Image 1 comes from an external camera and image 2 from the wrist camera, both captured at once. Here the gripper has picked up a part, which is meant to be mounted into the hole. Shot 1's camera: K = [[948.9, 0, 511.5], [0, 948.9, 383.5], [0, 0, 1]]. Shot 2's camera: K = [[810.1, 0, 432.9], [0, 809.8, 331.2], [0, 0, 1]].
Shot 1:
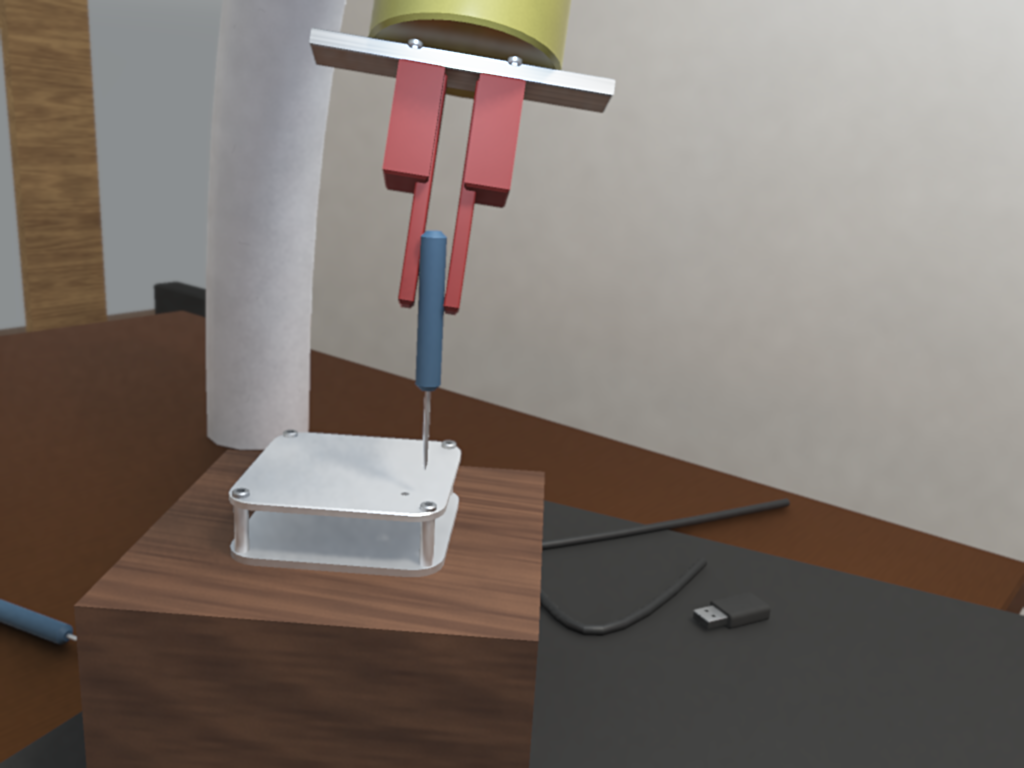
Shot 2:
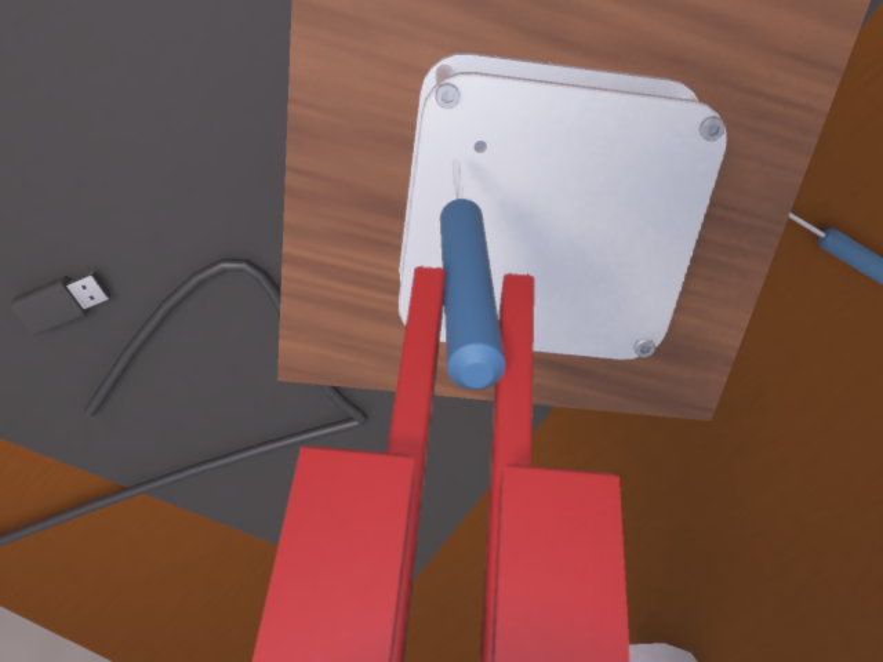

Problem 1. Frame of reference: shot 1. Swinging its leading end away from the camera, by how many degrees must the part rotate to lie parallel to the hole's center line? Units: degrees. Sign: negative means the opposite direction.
4

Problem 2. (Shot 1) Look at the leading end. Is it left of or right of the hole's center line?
Right

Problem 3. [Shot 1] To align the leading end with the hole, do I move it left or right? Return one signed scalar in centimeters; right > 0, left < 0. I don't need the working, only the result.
-0.66

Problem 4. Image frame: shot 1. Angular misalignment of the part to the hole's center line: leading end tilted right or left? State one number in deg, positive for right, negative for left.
0
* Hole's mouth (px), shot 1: (405, 493)
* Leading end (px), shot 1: (424, 471)
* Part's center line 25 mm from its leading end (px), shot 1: (427, 402)
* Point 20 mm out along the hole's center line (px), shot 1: (406, 441)
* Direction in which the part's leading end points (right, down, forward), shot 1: [-0.06, 0.97, 0.22]
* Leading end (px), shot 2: (455, 158)
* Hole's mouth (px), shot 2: (480, 146)
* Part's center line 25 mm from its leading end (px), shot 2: (459, 204)
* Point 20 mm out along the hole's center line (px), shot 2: (486, 175)
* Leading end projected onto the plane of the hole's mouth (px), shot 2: (453, 146)
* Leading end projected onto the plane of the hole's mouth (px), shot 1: (423, 494)

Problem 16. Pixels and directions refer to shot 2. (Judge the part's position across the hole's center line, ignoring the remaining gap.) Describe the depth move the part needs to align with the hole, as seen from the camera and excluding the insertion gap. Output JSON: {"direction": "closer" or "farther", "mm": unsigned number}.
{"direction": "farther", "mm": 1.5}

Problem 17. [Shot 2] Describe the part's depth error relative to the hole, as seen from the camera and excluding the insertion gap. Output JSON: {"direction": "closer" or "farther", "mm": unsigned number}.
{"direction": "closer", "mm": 1.5}
